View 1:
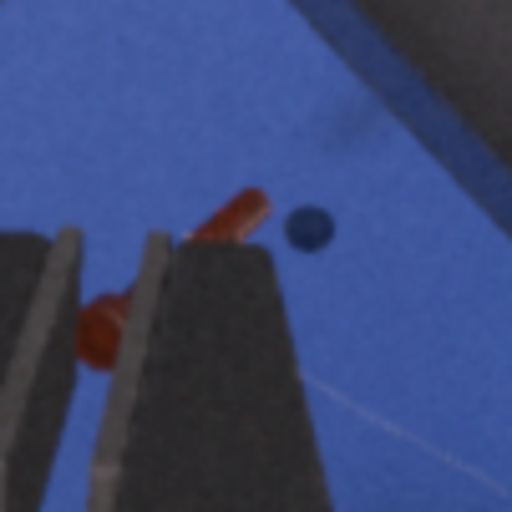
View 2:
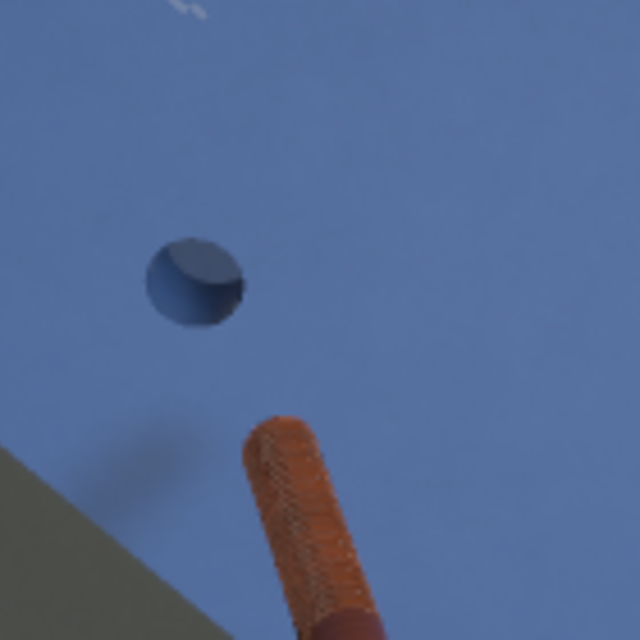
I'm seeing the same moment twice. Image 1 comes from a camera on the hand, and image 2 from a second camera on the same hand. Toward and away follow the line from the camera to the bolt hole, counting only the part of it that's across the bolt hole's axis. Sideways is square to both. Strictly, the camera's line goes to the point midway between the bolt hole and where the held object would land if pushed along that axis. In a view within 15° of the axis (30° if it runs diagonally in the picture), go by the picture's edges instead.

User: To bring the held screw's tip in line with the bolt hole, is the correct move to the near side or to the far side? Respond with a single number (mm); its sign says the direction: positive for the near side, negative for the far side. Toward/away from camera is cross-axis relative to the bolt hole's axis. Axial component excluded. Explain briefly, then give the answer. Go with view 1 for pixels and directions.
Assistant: View 1: tip at (254, 204), bolt hole at (309, 229)
View 2: tip at (278, 447), bolt hole at (194, 283)
Let g be the gap along the axis, d the offset away from view 1's camera, and s the offset to the right in view 1
s ≈ -4.4 mm
In view 1 it looks -1.7 mm out along the axis: 0.41 g + 0.91 d + 0.03 s = -1.7
In view 2 it looks 4.5 mm out along the axis: 0.52 g - 0.78 d + 0.34 s = 4.5
Solving: g = 5.3 mm, d = -4.1 mm
Final answer: -4.1
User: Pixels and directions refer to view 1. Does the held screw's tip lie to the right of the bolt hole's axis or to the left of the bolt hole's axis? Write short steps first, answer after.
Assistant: Tip at (254, 204), bolt hole at (309, 229)
Gap along the axis ≈ 5.4 mm
Pushed straight in, it lands at (257, 176)
Its miss has a component of 55.3 px left
Scale that way ≈ 12.6 px/mm
Offset = 55.3 / 12.6 = 4.4 mm
Final answer: left
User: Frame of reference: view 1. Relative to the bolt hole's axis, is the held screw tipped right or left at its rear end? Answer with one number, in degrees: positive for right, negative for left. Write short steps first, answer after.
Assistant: Tip at (254, 204)
20 mm back along its center line: (132, 311)
If it were straight, that would be at (240, 328)
The difference has a component of 109.2 px left
At about 15.26 px/mm, that's 109.2 / 15.26 = 7.2 mm
Its rear end leans asin(7.2 / 20) = 21° that way, so its tip points right
Final answer: -21
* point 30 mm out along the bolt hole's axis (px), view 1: (300, 427)
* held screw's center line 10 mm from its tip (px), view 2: (326, 590)
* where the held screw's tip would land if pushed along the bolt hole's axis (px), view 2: (304, 374)
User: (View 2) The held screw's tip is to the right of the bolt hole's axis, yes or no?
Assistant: yes
